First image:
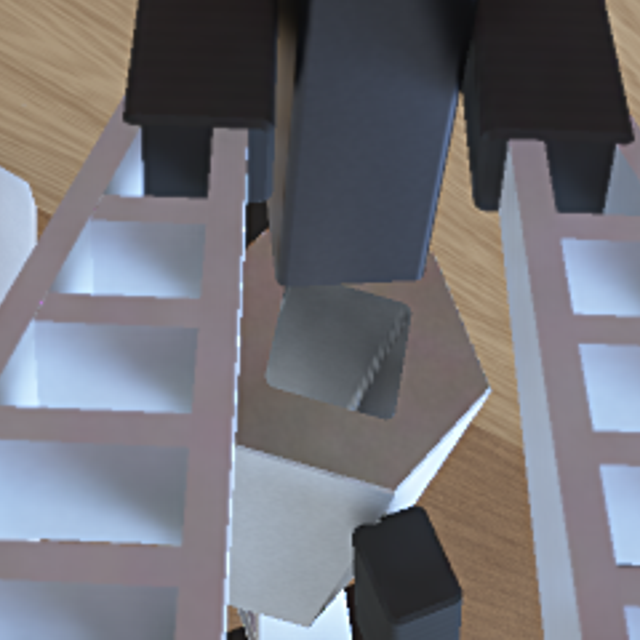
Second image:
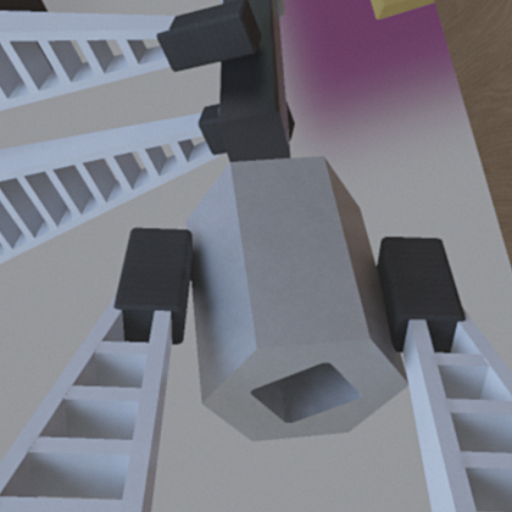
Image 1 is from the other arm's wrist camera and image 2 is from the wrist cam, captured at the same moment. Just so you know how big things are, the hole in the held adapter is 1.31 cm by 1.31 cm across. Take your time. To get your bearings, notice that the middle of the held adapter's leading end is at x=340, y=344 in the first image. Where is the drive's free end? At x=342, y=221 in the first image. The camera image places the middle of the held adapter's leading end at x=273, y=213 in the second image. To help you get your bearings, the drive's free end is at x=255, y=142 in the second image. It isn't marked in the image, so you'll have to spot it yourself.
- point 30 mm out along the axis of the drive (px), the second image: x=258, y=239
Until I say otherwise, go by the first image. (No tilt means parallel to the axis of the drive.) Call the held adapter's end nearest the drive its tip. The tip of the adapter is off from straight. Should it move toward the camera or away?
away
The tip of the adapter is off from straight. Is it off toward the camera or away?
toward
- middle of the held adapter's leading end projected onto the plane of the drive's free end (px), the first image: x=363, y=187
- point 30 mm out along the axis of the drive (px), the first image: x=318, y=395
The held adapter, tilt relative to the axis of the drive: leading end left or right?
right
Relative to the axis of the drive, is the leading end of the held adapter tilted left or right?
right
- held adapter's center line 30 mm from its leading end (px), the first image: x=276, y=468
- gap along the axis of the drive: 26.3 mm
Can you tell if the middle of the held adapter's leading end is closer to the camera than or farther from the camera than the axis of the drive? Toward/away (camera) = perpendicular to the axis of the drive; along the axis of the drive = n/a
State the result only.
farther
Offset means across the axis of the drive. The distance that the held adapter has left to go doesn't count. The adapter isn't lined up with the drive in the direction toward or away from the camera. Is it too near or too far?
Too far
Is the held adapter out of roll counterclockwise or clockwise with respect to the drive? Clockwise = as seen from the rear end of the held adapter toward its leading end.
counterclockwise
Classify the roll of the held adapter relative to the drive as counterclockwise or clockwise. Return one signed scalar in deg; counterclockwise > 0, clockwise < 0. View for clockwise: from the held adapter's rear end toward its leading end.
16.2
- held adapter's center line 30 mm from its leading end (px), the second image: x=299, y=355
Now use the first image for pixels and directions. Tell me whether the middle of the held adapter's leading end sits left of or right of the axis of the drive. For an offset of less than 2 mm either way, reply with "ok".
ok
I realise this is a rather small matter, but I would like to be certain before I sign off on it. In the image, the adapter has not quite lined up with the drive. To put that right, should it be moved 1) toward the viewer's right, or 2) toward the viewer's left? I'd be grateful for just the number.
2
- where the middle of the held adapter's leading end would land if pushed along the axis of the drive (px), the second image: x=269, y=130
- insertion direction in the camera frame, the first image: [0.03, -0.69, -0.73]
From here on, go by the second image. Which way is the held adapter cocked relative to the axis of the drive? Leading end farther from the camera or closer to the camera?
closer
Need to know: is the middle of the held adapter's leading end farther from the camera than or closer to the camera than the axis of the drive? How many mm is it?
closer, 2.8 mm
